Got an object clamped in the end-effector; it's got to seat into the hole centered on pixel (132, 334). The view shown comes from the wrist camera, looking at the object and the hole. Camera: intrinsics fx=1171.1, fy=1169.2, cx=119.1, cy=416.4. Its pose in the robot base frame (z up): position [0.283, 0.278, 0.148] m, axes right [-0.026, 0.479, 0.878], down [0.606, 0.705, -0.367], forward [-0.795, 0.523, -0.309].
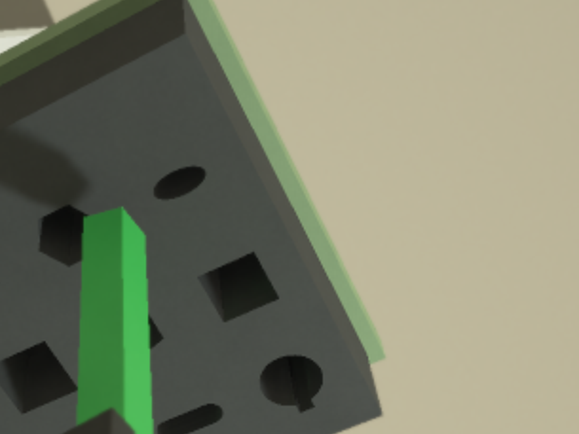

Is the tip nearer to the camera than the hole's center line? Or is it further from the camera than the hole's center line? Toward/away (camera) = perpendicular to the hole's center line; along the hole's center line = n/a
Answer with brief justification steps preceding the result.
Tip at [111, 232], hole at [132, 334]
Gap along the axis ≈ 6.5 mm
Pushed straight in, it lands at [111, 211]
Its miss has a component of 122.0 px nearer to the camera
Scale that way ≈ 5.2 px/mm
Offset = 122.0 / 5.2 = 23.5 mm
So: nearer
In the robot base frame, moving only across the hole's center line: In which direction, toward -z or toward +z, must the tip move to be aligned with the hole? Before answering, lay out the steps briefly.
Move to the right ≈ 3.9 mm, along [-0.01, 0.50, 0.87]
Move further from the camera ≈ 23.4 mm, along [-0.02, 0.87, -0.50]
z: 3.9 × 0.87 + 23.4 × -0.5 = -8.3 mm
So: -z
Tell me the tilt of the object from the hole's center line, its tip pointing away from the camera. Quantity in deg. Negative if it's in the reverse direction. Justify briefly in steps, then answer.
Tip at [111, 232]
30 mm back along its center line: [111, 352]
If it were straight, that would be at [106, 343]
The difference has a component of 8.8 px further from the camera
At about 6.08 px/mm, that's 8.8 / 6.08 = 1.4 mm
Its tail end leans asin(1.4 / 30) = 3° that way, so its tip points nearer to the camera
So: -3
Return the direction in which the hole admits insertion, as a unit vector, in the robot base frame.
[-1.00, -0.02, 0.00]
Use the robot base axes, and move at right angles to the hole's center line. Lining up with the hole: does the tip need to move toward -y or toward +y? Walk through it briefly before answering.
Move to the right ≈ 3.9 mm, along [-0.01, 0.50, 0.87]
Move further from the camera ≈ 23.4 mm, along [-0.02, 0.87, -0.50]
y: 3.9 × 0.5 + 23.4 × 0.87 = 22.3 mm
So: +y
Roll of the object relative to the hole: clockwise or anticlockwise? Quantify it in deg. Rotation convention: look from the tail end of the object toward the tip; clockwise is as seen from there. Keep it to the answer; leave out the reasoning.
anticlockwise, 7°
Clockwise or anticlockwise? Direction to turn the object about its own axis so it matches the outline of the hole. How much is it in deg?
clockwise, 7°
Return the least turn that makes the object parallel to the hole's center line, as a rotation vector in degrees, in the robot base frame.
[0, 0, -3]
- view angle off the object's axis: 32°
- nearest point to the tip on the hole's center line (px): [132, 356]
